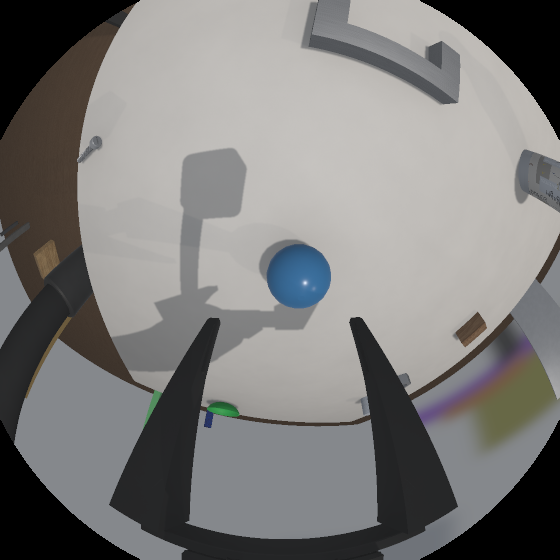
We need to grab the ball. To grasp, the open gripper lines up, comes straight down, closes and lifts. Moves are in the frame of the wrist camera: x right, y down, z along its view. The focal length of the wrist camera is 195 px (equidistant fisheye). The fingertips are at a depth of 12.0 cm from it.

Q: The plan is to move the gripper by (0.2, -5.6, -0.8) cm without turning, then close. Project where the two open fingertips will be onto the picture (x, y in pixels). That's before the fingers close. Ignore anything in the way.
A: (219, 231) and (356, 230)

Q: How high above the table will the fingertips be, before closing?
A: 2.3 cm

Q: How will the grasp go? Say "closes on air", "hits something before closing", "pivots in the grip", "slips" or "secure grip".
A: closes on air
